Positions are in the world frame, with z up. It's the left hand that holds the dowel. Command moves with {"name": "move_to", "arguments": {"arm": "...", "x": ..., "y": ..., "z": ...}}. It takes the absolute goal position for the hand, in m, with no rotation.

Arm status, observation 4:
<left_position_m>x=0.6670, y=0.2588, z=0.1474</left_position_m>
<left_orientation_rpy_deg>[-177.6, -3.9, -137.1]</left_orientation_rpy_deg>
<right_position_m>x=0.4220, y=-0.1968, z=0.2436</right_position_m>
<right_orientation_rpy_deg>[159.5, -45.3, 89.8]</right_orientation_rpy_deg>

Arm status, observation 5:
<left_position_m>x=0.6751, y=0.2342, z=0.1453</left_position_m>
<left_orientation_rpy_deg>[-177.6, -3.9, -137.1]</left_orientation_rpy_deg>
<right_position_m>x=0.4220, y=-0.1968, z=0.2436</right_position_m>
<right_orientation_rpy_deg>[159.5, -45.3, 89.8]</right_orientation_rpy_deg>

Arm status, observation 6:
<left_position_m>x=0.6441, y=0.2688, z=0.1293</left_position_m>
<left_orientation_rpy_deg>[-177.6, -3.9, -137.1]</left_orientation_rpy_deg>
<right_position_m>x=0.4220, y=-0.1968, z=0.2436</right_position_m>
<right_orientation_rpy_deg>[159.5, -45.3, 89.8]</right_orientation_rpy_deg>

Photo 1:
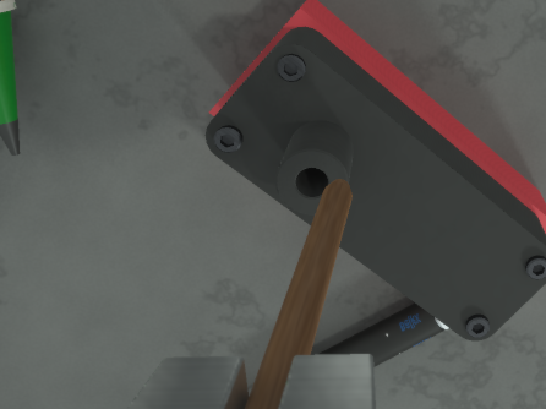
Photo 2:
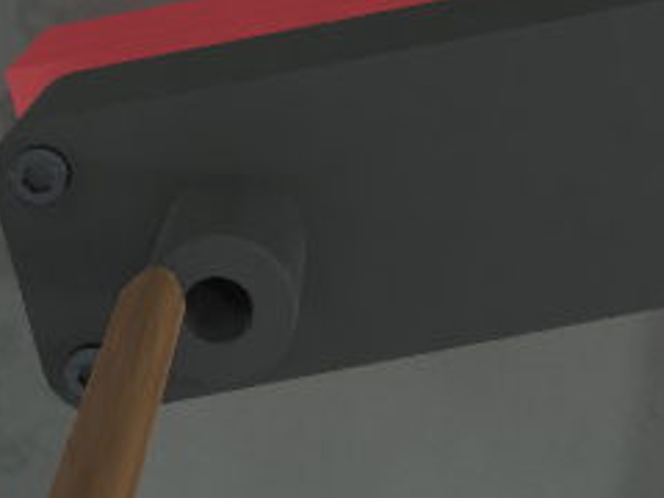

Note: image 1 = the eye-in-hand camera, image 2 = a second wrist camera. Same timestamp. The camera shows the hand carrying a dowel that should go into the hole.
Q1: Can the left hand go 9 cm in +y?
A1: {"name": "move_to", "arguments": {"arm": "left", "x": 0.6441, "y": 0.3588, "z": 0.1293}}
